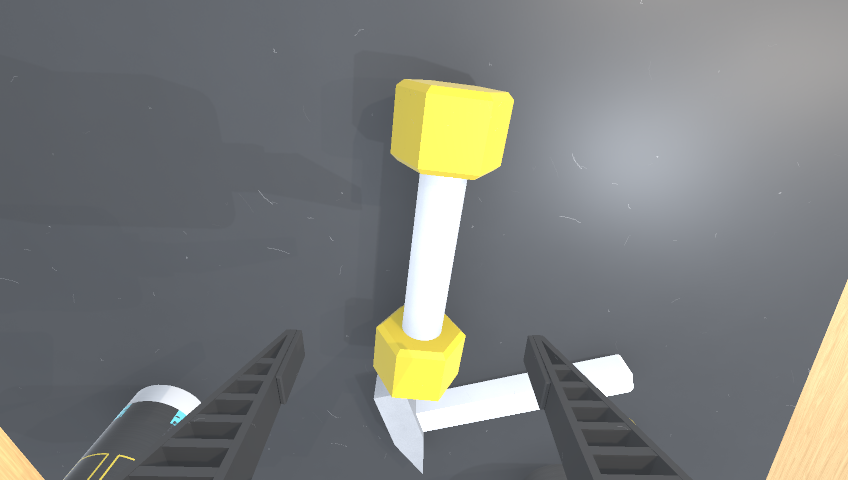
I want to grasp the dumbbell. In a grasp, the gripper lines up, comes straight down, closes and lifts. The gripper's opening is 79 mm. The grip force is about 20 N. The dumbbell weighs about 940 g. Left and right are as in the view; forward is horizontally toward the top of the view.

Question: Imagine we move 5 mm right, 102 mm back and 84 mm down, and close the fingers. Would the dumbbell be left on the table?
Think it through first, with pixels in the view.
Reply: Open fingertips: [367, 379] and [486, 381]
Their height above the table: 20 mm
Way in: clear.
Between the pads: nothing. They close 2 mm to the side of it.
Answer: Yes.
